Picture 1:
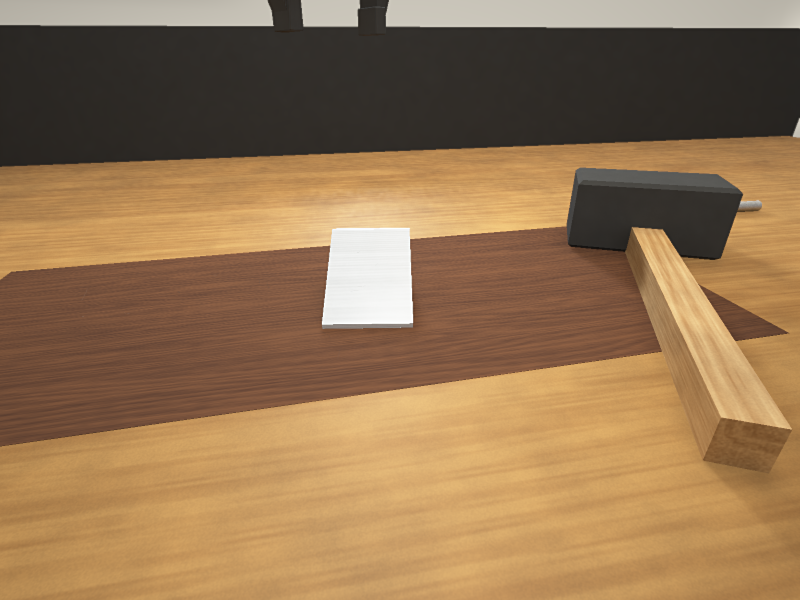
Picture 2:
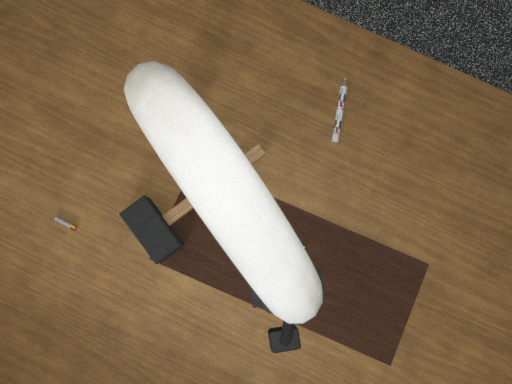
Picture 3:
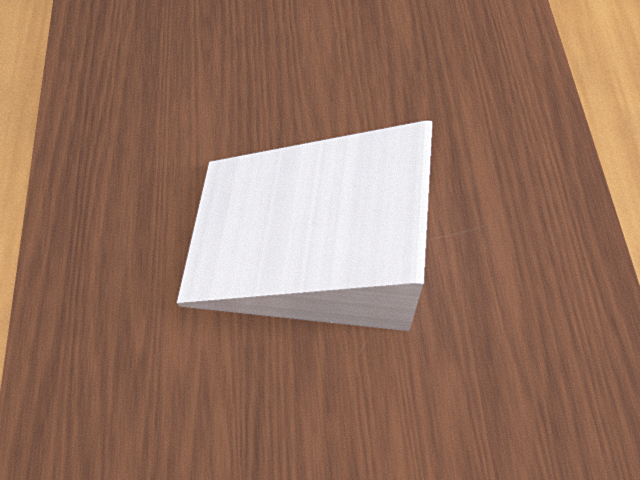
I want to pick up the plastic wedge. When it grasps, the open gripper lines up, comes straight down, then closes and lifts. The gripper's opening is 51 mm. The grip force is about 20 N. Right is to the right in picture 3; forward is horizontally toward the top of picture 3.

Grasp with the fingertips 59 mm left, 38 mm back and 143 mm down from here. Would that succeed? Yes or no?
No
